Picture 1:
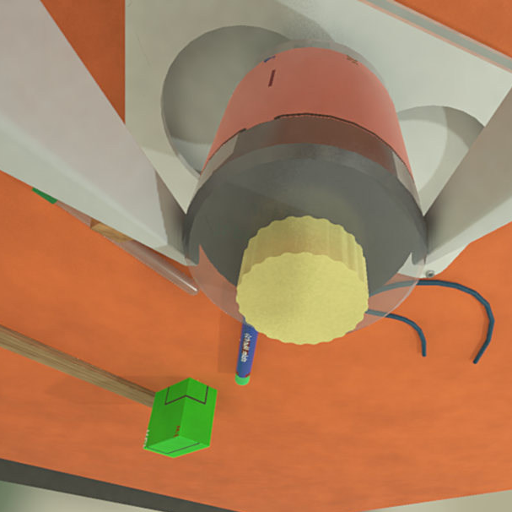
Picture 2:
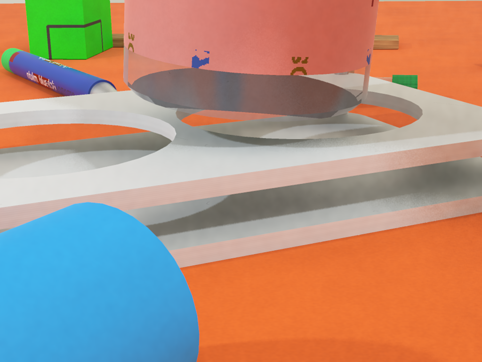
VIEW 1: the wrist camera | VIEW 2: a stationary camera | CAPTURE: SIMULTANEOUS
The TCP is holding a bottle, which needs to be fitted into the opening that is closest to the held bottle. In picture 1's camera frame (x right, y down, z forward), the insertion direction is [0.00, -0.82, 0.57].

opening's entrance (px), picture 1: x=252, y=130
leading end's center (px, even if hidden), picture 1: x=311, y=136
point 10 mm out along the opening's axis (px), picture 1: x=250, y=145
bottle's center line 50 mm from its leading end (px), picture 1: x=306, y=220
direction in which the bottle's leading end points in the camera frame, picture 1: [0.03, -0.77, 0.64]
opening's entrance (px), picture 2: x=297, y=109
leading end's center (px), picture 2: x=244, y=91
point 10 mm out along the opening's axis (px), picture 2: x=298, y=71
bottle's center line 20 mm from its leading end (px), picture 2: x=250, y=7
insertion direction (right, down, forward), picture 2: [0.02, 0.96, 0.30]
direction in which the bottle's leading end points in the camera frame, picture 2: [-0.07, 0.94, 0.33]
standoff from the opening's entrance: 8.3 mm
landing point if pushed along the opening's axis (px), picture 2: x=245, y=124
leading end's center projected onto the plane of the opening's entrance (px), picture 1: x=310, y=123
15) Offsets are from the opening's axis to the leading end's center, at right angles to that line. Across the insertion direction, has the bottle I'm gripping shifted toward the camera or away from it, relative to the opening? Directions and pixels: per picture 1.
It has shifted toward the camera.
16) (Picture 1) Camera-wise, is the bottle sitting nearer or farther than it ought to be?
nearer
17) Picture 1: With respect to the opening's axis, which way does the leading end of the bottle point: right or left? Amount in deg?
right, 2°
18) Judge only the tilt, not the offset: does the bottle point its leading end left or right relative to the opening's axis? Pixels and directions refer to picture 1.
right
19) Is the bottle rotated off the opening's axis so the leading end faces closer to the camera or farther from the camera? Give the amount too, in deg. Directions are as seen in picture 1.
farther, 5°
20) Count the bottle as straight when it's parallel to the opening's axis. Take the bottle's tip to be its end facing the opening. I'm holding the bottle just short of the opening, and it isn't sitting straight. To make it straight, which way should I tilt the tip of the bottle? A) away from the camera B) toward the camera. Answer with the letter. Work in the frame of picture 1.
B
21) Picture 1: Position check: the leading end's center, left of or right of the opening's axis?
right
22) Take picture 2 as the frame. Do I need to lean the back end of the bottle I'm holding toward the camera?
No.
